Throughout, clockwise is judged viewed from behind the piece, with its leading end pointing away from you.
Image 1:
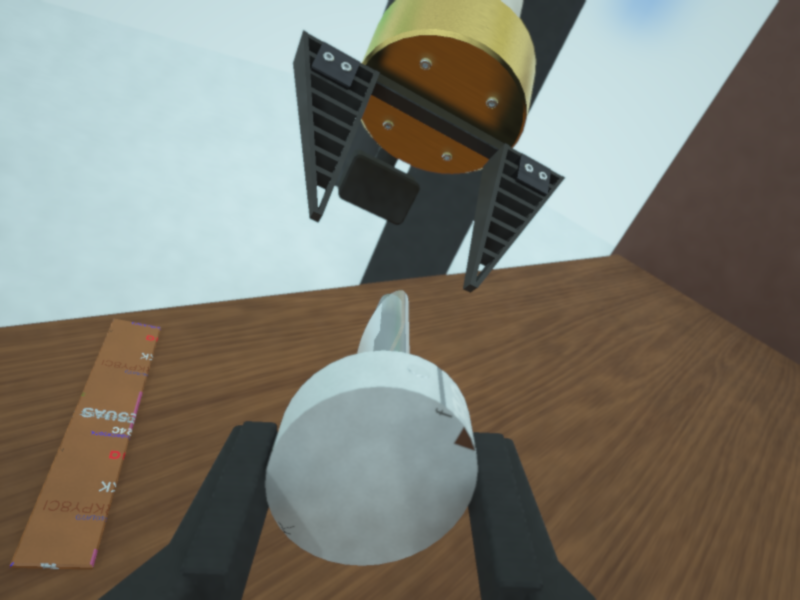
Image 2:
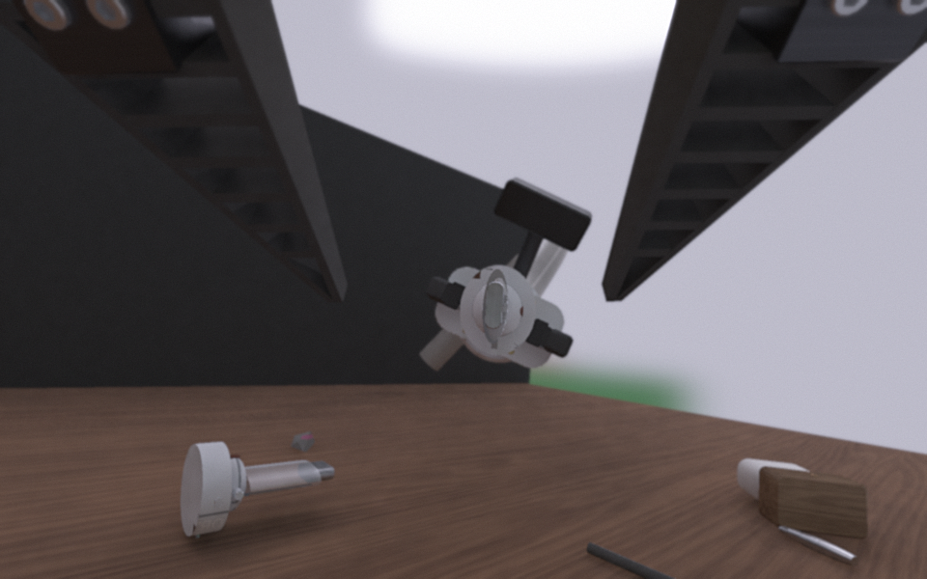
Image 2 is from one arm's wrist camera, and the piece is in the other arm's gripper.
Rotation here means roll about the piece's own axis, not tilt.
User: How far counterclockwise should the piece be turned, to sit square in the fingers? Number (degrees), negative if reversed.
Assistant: 20
